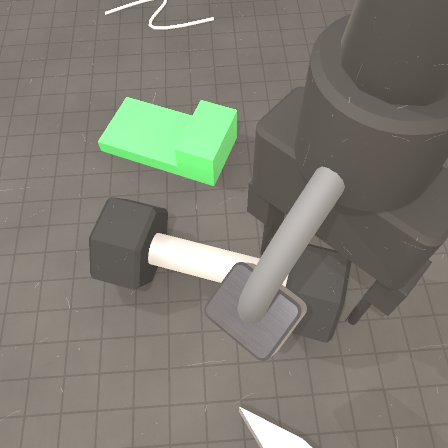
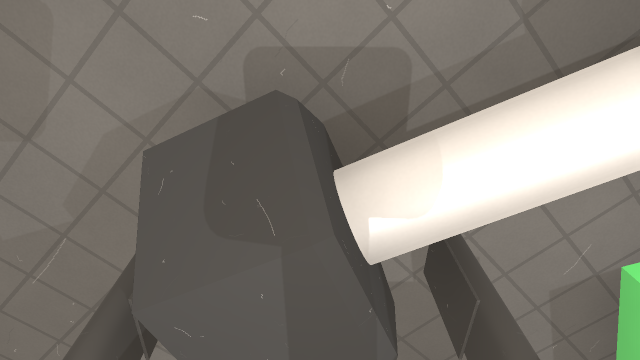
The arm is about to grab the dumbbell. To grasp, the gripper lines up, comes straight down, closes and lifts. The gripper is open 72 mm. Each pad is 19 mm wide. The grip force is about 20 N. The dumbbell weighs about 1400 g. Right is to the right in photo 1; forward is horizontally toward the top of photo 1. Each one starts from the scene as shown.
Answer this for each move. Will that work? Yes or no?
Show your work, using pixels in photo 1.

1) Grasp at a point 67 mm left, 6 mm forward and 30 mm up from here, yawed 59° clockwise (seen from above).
Open fingertips: [210, 304] and [230, 211]
Their height above the table: 47 mm
Way in: clear.
Between the pads: nothing. They close 5 mm short of it.
Answer: No

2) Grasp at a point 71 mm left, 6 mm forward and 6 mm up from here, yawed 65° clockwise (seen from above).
Open fingertips: [201, 315] and [230, 229]
Their height above the table: 23 mm
Way in: clear.
The fingers overlap it by 19 mm from their tips.
Width at the pads: 23 mm
Once gripped, the pads press on it head-on.
Weight: about 1400 g
Center of mass: [218, 265], 1 mm horizontally from the middle of where it's gripped
The pads can hold that.
Answer: Yes
